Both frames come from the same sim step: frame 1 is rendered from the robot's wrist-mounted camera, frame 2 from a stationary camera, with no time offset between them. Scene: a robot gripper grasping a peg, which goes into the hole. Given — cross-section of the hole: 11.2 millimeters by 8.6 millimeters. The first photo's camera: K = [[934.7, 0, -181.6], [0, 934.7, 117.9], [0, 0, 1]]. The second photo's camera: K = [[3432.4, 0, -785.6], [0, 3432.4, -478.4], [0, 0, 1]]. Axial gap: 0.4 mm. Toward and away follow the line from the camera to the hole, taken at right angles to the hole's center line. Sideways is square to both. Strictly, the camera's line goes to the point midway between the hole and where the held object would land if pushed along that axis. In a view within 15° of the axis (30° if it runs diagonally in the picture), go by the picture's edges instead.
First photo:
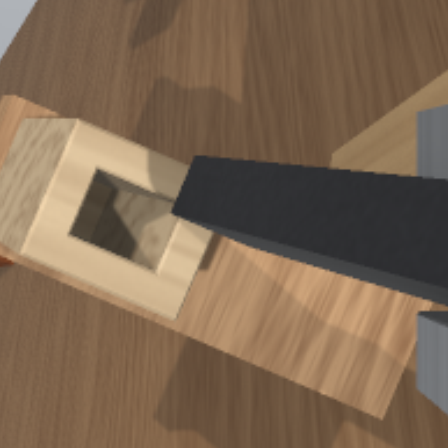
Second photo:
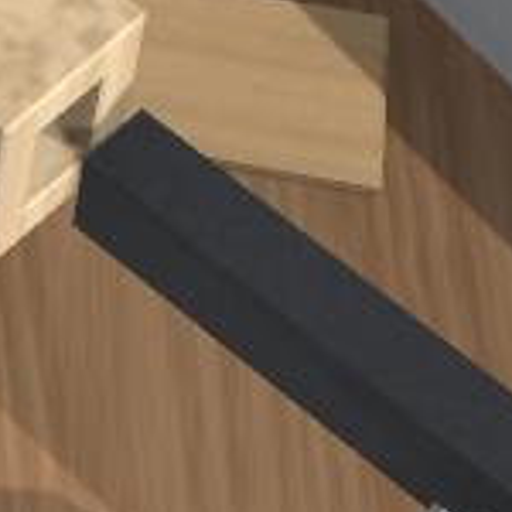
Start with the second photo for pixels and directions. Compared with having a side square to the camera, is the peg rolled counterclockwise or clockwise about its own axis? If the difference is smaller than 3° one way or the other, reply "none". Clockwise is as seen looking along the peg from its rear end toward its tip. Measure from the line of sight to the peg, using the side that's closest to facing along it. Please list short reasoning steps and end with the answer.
Across its tip, its midline runs from x=78, y=191 to x=135, y=142
Square to the camera, that would run from x=80, y=200 to x=133, y=132
So it's rolled about 31° clockwise
Answer: Clockwise
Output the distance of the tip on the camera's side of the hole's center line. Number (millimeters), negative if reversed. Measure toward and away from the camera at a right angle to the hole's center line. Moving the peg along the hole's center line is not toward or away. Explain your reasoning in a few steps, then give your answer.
The second photo: tip at x=106, y=166, hole at x=65, y=144
The first photo: tip at x=222, y=200, hole at x=127, y=220
Let g be the gap along the axis, d the offset away from the second photo's camera, and s the offset downward in the second photo
s ≈ -0.7 mm
In the second photo it looks 3.9 mm out along the axis: 0.95 g + 0.31 d = 3.9
In the first photo it looks 9.3 mm out along the axis: 0.33 g + 0.84 d + 0.42 s = 9.3
Solving: g = 0.4 mm, d = 11.3 mm
Answer: -11.3
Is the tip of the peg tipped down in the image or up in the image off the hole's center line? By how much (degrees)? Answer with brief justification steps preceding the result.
Tip at x=106, y=166
30 mm back along its center line: x=394, y=391
If it were straight, that would be at x=394, y=391
The difference has a component of 0.0 px up in the image
At about 12.15 px/mm, that's 0.0 / 12.15 = 0.0 mm
Its rear end leans asin(0.0 / 30) = 0° that way
Answer: 0°
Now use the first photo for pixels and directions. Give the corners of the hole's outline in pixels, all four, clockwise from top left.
x=98, y=168, x=185, y=205, x=157, y=272, x=70, y=234
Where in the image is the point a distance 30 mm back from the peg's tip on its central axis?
x=371, y=231
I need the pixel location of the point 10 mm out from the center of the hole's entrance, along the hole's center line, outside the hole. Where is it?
x=158, y=230
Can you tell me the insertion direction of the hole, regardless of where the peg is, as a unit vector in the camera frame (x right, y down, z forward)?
[0.00, 0.00, 1.00]
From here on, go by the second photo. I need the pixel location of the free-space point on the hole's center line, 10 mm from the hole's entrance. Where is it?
x=159, y=218
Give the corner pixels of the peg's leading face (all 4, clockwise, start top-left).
x=84, y=157, x=142, y=108, x=128, y=175, x=72, y=224
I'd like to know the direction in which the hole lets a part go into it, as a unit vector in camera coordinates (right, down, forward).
[-0.64, -0.51, 0.58]
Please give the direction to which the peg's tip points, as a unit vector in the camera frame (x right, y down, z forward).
[-0.64, -0.51, 0.58]
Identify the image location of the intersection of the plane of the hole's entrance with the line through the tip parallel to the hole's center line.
x=103, y=163
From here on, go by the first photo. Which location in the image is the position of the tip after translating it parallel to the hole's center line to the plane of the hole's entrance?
x=220, y=200
